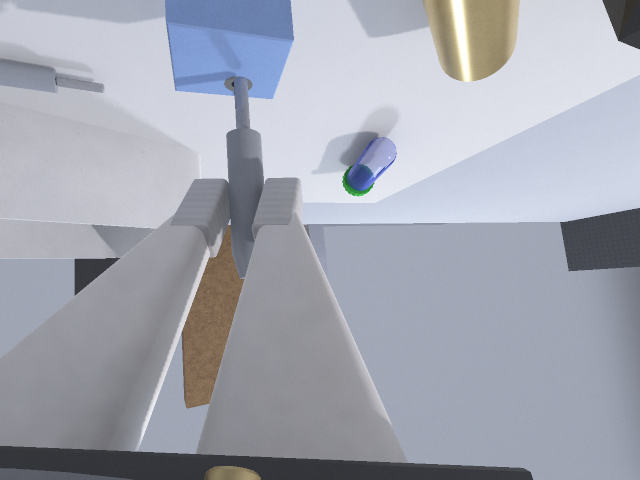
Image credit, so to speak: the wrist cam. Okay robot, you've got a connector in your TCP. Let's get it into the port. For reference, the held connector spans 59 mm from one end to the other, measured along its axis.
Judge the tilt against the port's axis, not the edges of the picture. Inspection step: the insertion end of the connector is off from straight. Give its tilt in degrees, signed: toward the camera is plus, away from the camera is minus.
-2°
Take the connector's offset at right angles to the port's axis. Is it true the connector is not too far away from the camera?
Yes
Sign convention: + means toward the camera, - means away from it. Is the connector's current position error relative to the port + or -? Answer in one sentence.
The error is +.
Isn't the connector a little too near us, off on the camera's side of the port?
Yes
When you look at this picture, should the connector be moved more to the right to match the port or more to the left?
left
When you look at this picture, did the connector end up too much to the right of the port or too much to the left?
right
